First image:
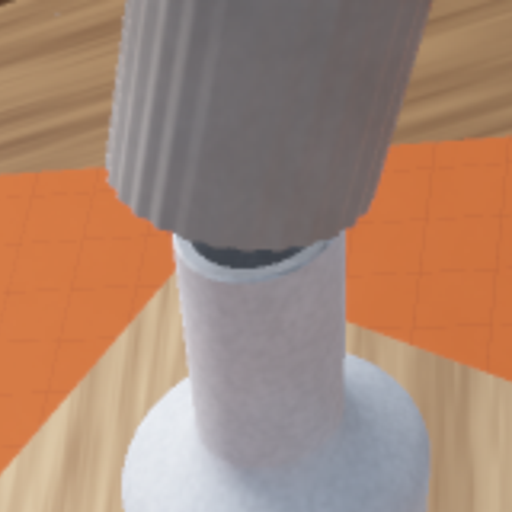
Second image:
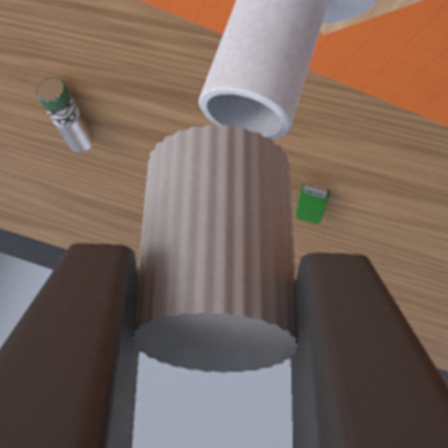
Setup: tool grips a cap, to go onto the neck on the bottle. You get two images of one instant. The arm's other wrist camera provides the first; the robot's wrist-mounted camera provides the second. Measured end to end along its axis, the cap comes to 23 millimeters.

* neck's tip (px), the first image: [257, 216]
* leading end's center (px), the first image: [239, 173]
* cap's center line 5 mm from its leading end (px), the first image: [256, 95]
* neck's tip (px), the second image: [243, 115]
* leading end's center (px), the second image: [218, 166]
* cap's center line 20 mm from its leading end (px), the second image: [214, 319]
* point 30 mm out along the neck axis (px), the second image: [164, 348]
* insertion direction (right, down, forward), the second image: [0.34, -0.83, 0.45]
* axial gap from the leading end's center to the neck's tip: 6.3 mm
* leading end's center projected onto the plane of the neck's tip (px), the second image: [233, 124]
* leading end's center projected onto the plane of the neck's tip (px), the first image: [244, 251]

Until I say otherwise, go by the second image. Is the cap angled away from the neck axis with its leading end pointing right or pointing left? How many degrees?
left, 15 degrees

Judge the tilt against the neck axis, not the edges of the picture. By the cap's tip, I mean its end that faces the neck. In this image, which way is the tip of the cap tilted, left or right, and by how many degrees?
Left, 15 degrees

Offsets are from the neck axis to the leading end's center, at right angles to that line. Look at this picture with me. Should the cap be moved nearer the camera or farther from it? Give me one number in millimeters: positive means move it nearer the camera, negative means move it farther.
+3.2 mm

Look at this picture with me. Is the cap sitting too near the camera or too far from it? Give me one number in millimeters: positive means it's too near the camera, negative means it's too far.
-3.2 mm

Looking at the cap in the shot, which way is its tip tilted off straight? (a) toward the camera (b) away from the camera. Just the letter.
b

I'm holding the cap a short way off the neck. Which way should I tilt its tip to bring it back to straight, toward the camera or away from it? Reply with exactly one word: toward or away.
toward

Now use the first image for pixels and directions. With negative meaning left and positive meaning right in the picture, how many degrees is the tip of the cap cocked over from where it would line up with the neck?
-15°

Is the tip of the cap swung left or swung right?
It's swung left.
